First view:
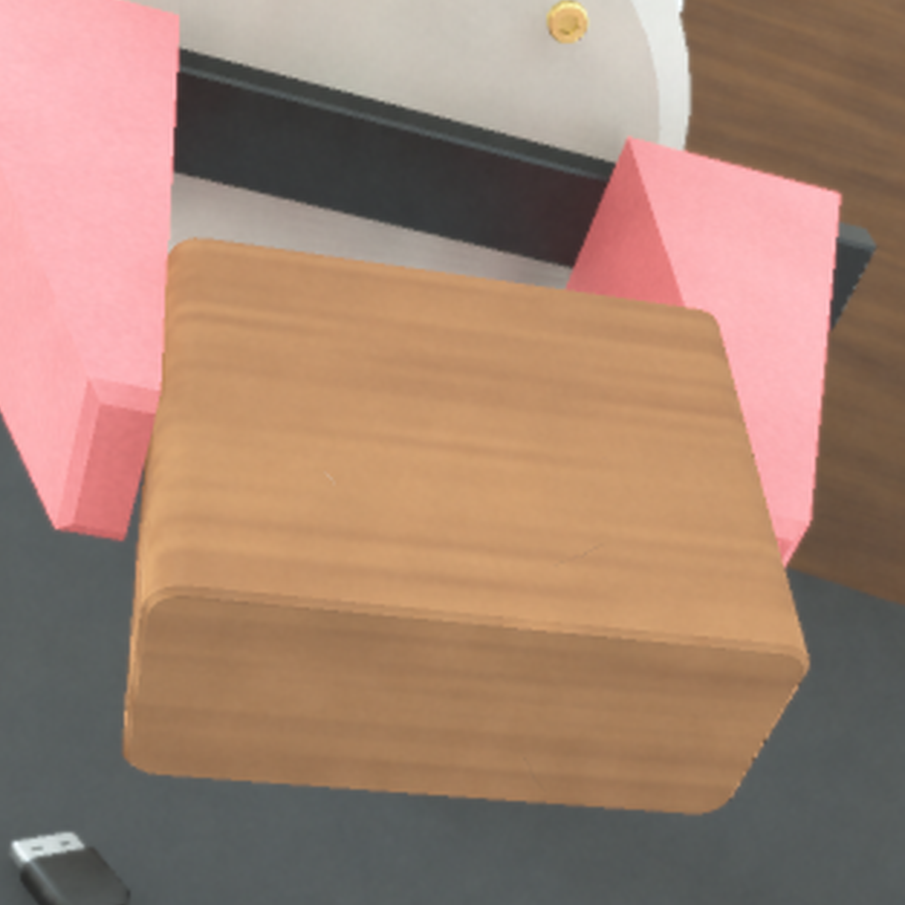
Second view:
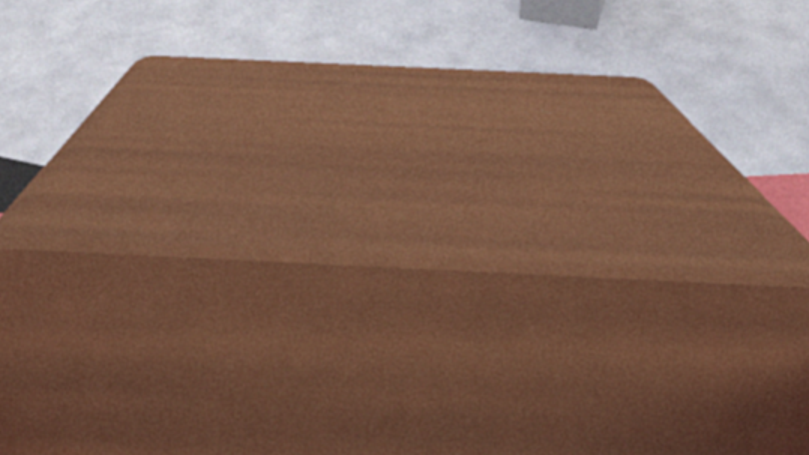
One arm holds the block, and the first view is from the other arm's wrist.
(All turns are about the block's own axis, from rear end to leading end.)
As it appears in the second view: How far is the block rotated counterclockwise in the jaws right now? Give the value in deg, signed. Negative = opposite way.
-6

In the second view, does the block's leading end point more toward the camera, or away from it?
Away
